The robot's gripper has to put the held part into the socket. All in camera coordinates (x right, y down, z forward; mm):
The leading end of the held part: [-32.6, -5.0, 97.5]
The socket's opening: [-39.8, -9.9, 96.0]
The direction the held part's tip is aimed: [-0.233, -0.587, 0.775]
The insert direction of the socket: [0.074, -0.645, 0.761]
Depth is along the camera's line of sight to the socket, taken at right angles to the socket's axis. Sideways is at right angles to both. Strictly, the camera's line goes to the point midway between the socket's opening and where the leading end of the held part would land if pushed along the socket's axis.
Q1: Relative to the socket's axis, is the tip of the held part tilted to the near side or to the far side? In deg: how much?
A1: Far side, 13°

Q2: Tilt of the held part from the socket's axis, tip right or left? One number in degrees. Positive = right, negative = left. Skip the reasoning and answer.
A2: -12

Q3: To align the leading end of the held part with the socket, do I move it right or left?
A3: Left
